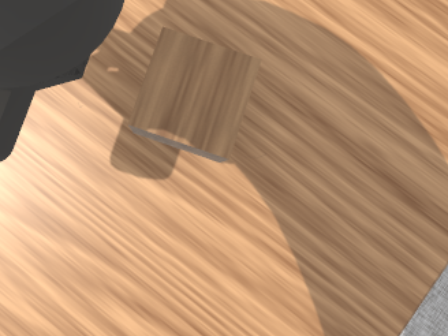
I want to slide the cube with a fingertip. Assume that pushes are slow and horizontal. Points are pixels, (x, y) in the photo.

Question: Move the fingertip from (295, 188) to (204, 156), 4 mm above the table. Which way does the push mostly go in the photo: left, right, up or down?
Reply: left

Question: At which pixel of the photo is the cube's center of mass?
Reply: (193, 99)

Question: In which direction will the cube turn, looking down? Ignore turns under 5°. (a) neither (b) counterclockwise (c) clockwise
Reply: c
